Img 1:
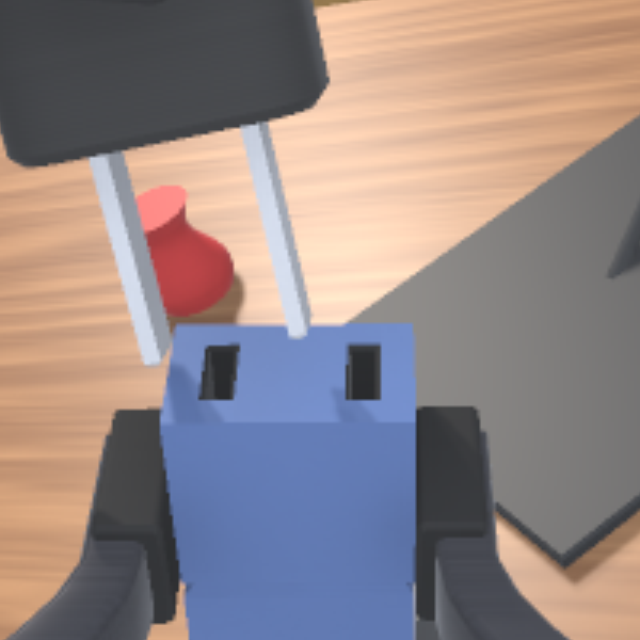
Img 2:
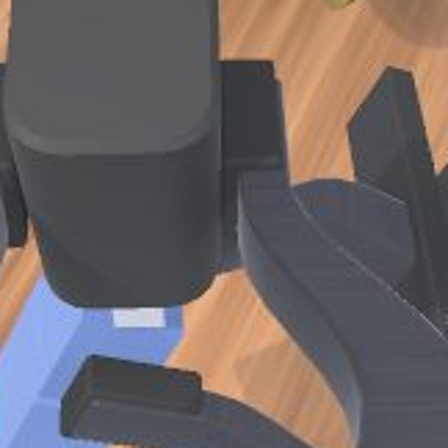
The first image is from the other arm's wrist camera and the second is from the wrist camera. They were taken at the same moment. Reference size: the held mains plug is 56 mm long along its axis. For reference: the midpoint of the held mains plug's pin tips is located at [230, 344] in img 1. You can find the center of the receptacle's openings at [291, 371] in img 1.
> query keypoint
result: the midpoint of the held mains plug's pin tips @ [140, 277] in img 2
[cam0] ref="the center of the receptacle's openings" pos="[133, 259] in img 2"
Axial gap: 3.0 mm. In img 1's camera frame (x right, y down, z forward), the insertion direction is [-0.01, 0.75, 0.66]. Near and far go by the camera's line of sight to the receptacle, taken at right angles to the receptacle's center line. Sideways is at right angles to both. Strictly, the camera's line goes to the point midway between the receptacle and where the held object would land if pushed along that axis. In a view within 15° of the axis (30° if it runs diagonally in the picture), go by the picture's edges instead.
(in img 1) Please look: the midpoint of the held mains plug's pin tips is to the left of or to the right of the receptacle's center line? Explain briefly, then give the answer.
Tip at [230, 344], receptacle at [291, 371]
Gap along the axis ≈ 3.0 mm
Pushed straight in, it lands at [233, 371]
Its miss has a component of 58.2 px left
Scale that way ≈ 11.37 px/mm
Offset = 58.2 / 11.37 = 5.1 mm
Final answer: left
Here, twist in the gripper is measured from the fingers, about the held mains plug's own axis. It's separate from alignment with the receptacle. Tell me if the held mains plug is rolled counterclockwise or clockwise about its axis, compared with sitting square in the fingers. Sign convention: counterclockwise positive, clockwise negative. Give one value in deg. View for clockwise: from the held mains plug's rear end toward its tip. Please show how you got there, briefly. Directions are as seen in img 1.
Across its tip, its midline runs from [151, 359] to [310, 328]
Square in the fingers, that would run from [151, 359] to [310, 328]
So it's rolled about 0°
Final answer: 0
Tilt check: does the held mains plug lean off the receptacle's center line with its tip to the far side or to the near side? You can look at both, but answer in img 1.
near side
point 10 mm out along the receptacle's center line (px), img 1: [286, 278]
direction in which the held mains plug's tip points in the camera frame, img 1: [0.19, 0.93, 0.32]
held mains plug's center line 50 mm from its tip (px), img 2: [117, 65]
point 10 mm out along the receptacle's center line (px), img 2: [159, 215]
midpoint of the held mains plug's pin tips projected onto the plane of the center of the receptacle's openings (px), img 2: [132, 290]
